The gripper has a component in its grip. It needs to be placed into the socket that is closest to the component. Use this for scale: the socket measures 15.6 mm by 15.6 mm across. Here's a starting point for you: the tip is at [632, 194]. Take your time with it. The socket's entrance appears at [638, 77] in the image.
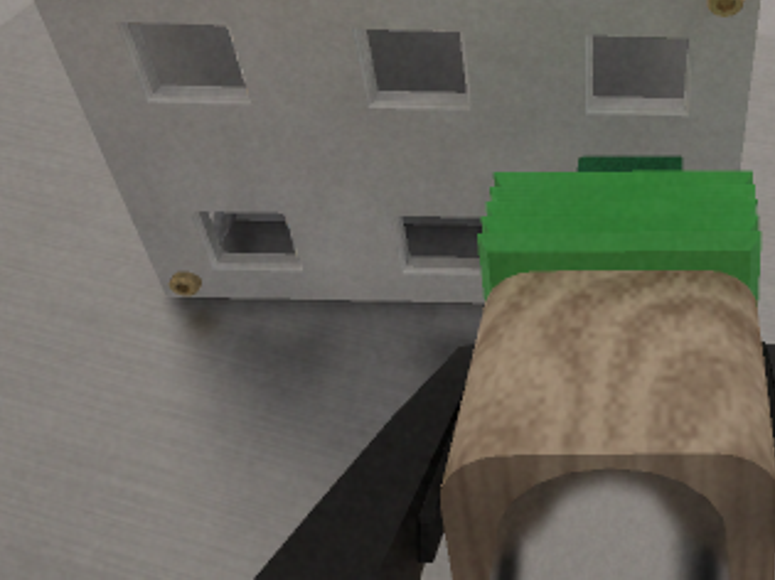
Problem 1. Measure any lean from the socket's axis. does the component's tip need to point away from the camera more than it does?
no
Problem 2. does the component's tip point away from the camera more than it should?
yes
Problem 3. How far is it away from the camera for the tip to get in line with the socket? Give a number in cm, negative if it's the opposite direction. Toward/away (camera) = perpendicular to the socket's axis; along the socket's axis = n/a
-0.7
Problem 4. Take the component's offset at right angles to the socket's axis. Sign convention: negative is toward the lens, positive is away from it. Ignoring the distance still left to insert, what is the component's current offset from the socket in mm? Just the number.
7
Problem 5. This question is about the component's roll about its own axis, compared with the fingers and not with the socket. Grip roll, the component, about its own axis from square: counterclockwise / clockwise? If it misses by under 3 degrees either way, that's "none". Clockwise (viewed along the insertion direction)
none
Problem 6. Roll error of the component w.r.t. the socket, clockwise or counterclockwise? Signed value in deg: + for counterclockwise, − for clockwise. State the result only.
2
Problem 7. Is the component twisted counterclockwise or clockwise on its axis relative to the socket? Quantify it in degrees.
Counterclockwise, 2 degrees
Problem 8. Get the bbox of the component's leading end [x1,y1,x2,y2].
[582, 155, 680, 231]
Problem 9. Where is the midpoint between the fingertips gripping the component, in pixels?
[625, 357]
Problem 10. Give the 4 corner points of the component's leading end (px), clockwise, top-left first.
[582, 156], [680, 155], [679, 231], [585, 231]
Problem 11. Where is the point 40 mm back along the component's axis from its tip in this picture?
[617, 481]
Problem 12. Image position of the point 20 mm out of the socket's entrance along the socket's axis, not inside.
[634, 179]
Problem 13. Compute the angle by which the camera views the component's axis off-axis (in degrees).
43 degrees
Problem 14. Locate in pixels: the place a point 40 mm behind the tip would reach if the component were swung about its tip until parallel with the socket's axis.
[617, 514]
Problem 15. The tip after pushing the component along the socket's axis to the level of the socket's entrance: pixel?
[636, 108]
